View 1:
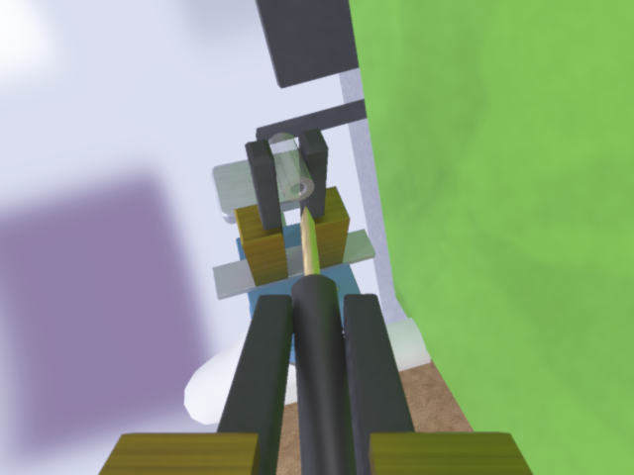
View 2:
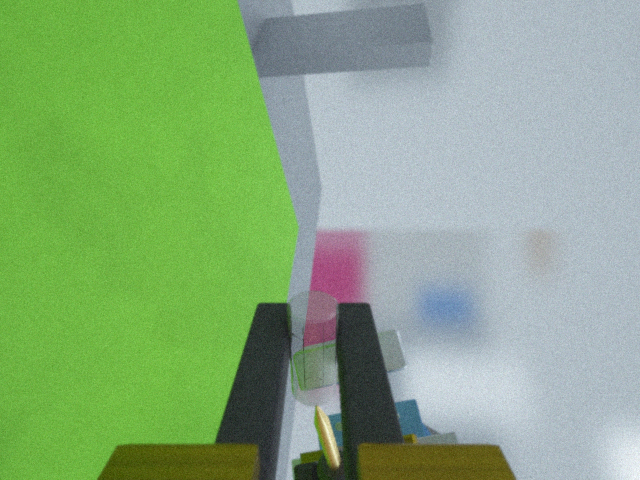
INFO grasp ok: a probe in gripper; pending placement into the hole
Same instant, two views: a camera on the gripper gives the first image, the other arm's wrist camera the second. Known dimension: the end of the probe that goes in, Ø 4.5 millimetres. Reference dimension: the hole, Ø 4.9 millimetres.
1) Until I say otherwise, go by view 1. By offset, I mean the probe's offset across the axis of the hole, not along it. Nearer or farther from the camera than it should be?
nearer
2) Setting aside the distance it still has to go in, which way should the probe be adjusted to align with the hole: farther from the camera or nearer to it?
Farther
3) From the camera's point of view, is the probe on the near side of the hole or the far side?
The near side.
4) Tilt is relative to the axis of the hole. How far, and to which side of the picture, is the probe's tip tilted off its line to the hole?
12° to the right
